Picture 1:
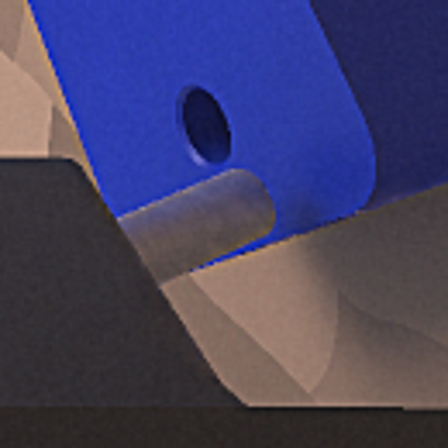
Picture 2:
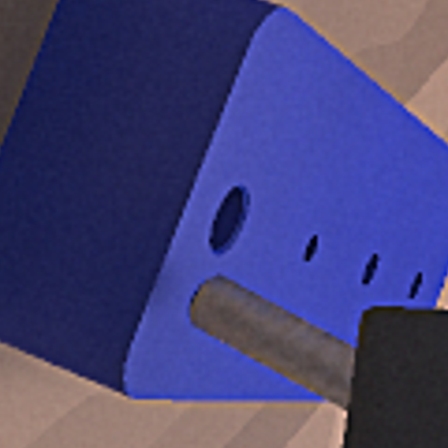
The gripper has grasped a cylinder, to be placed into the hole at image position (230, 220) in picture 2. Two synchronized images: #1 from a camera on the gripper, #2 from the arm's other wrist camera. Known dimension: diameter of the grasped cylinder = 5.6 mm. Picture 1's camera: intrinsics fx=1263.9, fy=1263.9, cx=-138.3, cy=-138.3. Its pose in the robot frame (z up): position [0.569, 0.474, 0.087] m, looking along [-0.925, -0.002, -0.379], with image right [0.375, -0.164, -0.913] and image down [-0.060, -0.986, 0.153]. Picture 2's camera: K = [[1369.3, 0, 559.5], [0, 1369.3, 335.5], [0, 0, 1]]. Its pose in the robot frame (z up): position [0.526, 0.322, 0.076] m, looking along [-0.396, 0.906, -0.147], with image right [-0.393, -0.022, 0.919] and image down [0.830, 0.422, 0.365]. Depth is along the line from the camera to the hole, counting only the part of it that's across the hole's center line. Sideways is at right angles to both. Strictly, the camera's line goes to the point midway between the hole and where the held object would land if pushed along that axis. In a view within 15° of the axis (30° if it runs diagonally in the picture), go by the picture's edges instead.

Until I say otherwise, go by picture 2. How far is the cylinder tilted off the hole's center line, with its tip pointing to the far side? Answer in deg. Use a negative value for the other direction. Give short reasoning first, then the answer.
If it were straight, the cylinder would be seen about 67° from end-on
It's seen about 63° from end-on
Its tail end leans 67 - 63 = 4° to the near side, so its tip points to the far side
So: +4
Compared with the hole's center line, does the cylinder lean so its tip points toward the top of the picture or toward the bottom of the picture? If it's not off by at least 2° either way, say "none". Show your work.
Tip at (203, 298)
10 mm back along its center line: (287, 344)
If it were straight, that would be at (295, 335)
The difference has a component of 10.5 px toward the bottom of the picture
At about 10.49 px/mm, that's 10.5 / 10.49 = 1.0 mm
Its tail end leans asin(1.0 / 10) = 6° that way, so its tip points toward the top of the picture
So: Up
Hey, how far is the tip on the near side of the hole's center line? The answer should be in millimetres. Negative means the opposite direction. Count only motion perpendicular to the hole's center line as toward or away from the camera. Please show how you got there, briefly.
Picture 2: tip at (203, 298), hole at (230, 220)
Picture 1: tip at (253, 200), hole at (202, 127)
Let g be the gap along the axis, d the offset away from picture 2's camera, and s the offset downward in picture 2
s ≈ 8.2 mm
In picture 2 it looks 0.4 mm out along the axis: 0.92 g + 0.39 d - 0.01 s = 0.4
In picture 1 it looks 6.5 mm across the axis (down is positive): -1.0 d - 0.08 s = 6.5
Solving: g = 3.6 mm, d = -7.2 mm
So: +7.2
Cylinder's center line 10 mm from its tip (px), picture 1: (162, 240)
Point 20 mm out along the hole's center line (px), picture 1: (8, 183)
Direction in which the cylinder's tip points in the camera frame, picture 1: [0.85, -0.18, 0.49]
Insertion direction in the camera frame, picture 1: [0.91, -0.15, 0.38]
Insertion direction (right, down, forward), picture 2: [-0.92, -0.36, 0.15]
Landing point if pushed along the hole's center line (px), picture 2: (171, 284)
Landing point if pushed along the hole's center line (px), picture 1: (287, 189)
